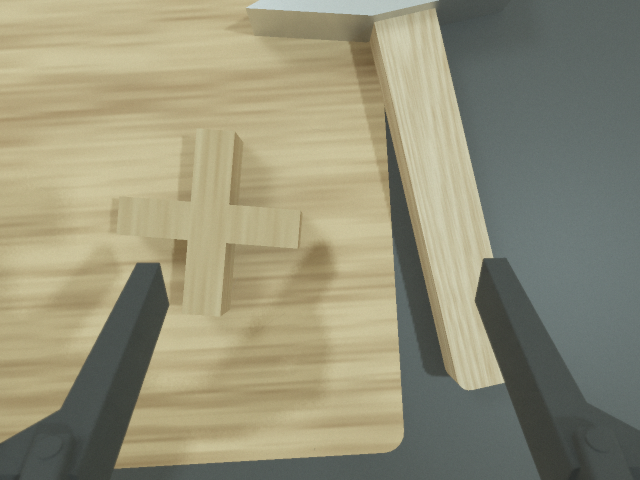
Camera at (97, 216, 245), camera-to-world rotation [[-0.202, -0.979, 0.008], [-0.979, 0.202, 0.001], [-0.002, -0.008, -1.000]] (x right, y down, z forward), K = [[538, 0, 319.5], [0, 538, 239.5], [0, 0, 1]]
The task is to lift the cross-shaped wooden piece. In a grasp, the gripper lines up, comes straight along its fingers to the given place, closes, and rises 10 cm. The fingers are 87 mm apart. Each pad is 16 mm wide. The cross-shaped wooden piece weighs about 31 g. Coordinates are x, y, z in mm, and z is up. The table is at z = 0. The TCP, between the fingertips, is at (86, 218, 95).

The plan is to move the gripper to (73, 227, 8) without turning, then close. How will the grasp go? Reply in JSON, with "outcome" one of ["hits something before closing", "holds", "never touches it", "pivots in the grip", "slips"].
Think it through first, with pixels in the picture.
Open fingertips: (207, 302) and (406, 300)
Their height above the table: 8 mm
Way in: a finger hits the cross-shaped wooden piece at (200, 313).
Answer: {"outcome": "hits something before closing"}

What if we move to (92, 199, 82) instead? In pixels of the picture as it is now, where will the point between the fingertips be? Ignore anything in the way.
(380, 248)

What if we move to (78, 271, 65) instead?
(172, 330)
